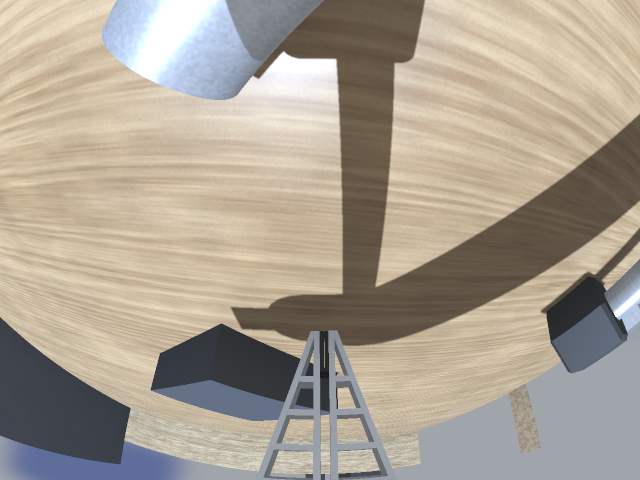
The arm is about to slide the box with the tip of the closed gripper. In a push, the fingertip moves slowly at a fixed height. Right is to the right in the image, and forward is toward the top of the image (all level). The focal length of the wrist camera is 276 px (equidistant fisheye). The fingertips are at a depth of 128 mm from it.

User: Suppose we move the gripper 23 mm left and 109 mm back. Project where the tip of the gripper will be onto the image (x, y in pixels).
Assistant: (294, 390)

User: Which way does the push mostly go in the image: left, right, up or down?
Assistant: down

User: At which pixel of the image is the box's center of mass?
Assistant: (240, 386)

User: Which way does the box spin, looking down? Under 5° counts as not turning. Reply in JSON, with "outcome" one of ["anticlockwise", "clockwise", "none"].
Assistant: {"outcome": "clockwise"}
